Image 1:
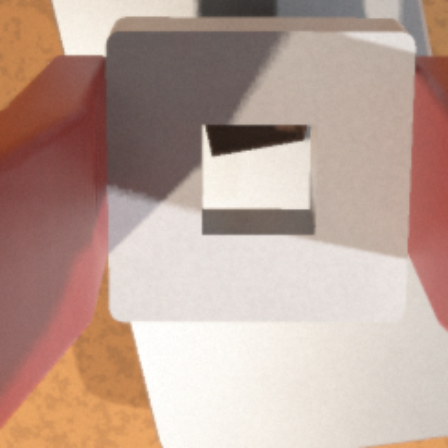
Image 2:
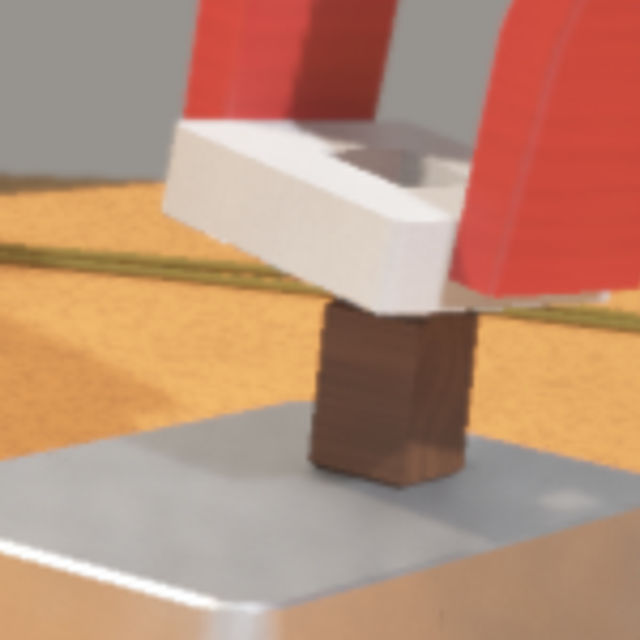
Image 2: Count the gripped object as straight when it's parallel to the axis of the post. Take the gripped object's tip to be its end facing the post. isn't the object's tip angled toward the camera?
no
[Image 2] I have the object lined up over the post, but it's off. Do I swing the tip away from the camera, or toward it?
Toward the camera.
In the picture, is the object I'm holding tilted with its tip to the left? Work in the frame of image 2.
Yes
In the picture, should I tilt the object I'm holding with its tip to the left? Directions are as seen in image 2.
No
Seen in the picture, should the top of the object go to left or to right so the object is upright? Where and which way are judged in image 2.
left
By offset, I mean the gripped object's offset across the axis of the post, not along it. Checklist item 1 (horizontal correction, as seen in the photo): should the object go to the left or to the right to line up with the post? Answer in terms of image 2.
Right
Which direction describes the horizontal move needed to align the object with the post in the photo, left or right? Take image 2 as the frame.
Right
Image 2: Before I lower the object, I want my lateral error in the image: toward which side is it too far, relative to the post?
The left.
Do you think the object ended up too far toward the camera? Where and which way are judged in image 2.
Yes
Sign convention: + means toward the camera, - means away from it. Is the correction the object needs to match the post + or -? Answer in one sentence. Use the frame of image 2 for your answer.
The correction is -.
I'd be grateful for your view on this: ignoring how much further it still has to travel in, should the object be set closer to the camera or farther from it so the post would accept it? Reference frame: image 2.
farther
